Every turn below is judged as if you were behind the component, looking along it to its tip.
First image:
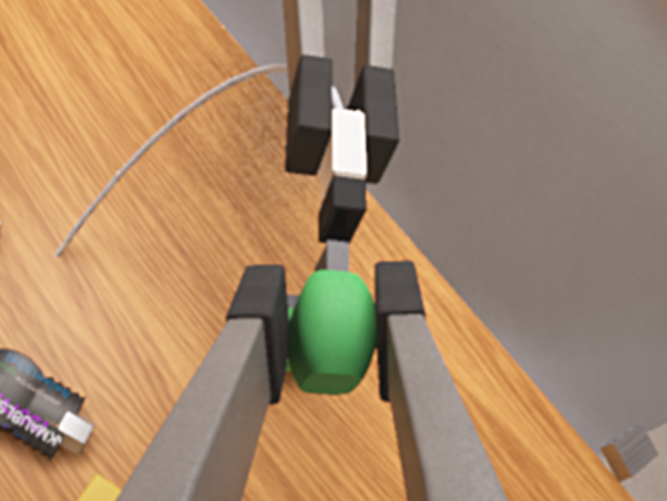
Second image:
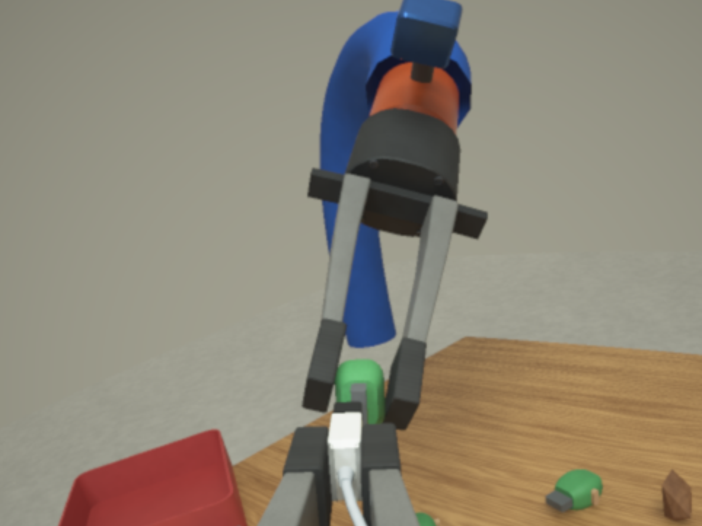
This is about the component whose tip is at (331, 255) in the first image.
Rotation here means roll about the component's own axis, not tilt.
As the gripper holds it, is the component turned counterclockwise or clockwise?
Clockwise

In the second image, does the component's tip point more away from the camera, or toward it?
Toward
